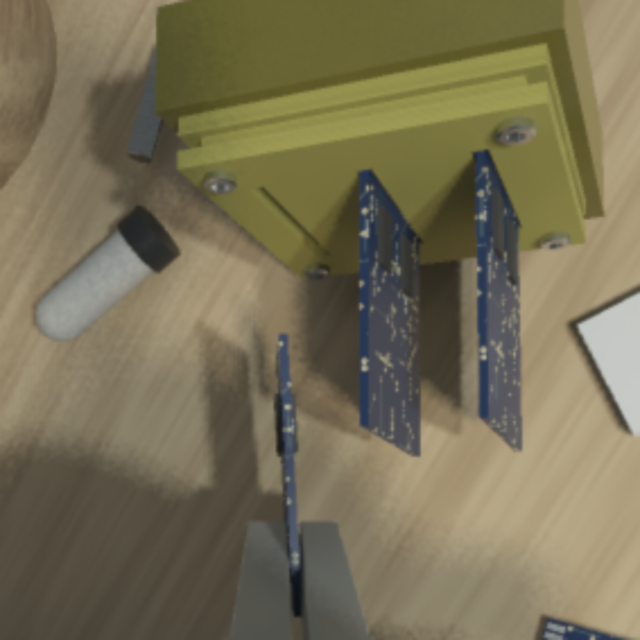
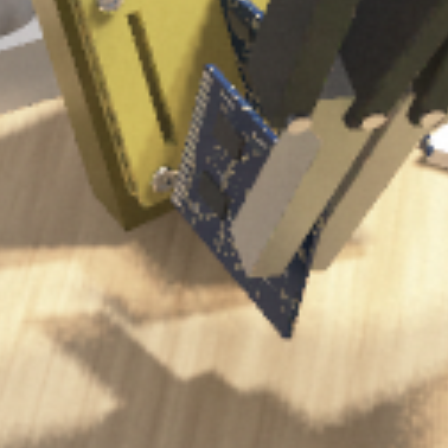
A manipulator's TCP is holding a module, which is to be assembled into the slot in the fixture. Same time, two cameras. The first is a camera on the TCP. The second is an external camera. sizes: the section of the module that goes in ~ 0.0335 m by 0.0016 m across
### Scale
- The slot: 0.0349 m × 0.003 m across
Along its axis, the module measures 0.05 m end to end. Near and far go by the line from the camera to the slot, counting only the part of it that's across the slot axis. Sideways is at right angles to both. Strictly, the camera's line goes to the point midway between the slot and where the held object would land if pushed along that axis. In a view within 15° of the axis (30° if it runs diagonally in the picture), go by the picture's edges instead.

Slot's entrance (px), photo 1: (293, 225)
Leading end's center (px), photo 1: (281, 347)
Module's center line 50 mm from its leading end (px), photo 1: (294, 606)
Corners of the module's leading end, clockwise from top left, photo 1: (278, 333), (287, 332), (283, 360), (275, 360)
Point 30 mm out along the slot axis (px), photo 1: (291, 376)
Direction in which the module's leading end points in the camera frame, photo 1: [-0.05, -1.00, -0.02]
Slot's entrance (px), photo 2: (152, 80)
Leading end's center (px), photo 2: (191, 132)
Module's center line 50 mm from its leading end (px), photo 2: (307, 269)
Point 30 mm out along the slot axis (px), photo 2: (212, 141)
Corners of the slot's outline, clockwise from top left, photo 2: (126, 15), (139, 9), (178, 143), (165, 149)
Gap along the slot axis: 24.3 mm
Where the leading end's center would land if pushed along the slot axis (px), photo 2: (143, 83)
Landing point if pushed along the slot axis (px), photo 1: (282, 225)
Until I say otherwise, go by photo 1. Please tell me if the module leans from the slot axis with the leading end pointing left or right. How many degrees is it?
Left, 4 degrees
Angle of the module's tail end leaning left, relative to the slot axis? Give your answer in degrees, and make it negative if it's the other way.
-4
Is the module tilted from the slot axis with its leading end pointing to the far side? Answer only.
No
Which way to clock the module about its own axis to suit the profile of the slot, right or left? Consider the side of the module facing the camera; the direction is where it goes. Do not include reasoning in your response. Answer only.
Left
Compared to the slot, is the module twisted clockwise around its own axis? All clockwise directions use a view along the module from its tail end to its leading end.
Yes
